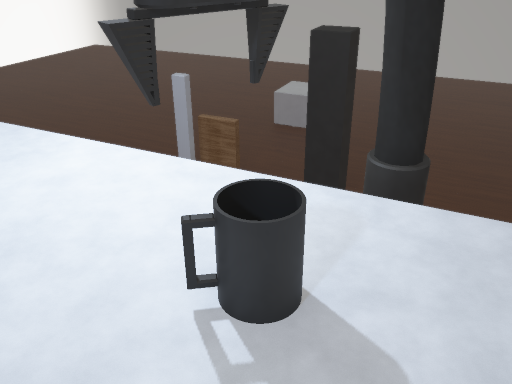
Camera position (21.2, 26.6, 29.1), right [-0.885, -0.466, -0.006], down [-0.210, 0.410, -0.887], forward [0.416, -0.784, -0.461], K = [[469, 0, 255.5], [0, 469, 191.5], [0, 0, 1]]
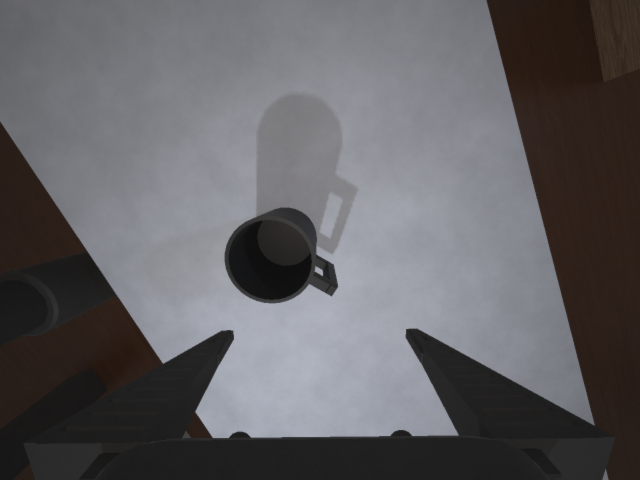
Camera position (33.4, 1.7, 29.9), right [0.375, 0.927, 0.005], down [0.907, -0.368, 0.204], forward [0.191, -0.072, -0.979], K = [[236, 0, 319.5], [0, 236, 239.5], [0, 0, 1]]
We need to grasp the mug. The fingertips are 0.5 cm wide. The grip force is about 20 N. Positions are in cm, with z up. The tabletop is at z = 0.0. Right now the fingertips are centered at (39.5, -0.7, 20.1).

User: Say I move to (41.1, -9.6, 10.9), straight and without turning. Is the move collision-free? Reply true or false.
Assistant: true

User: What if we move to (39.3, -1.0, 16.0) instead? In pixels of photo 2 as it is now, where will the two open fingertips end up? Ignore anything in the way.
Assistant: (251, 296) and (377, 295)

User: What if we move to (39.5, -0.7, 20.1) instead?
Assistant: (233, 334) and (405, 332)

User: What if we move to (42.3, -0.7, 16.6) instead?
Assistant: (273, 339) and (399, 337)

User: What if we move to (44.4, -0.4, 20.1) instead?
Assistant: (282, 412) and (441, 411)

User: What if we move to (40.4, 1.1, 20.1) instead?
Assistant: (277, 337) and (448, 335)

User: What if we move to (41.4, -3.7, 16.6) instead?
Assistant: (224, 344) and (350, 343)

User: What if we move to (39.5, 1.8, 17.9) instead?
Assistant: (288, 296) and (435, 294)

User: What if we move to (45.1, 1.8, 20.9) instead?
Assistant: (329, 425) and (499, 423)
